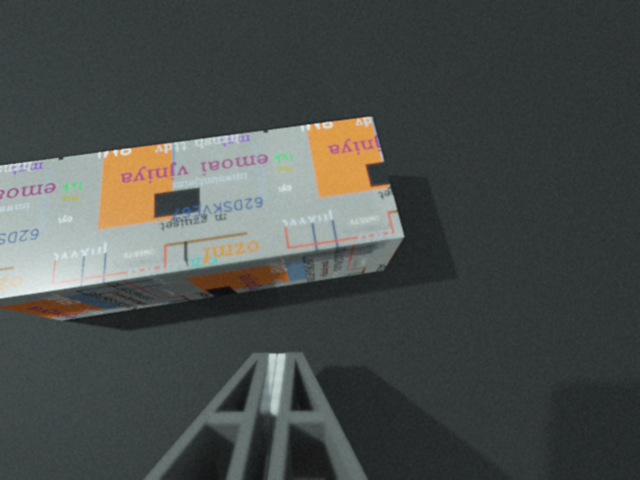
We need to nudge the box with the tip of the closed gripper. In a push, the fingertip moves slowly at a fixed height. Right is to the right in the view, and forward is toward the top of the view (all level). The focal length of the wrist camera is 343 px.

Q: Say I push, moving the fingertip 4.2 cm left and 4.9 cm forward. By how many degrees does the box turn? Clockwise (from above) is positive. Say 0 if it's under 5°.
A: 24

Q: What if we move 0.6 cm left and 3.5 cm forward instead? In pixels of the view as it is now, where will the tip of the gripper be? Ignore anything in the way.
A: (261, 236)

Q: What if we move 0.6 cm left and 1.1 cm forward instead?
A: (259, 325)

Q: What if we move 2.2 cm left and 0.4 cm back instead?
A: (185, 392)

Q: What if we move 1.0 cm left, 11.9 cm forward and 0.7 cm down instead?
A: (267, 40)
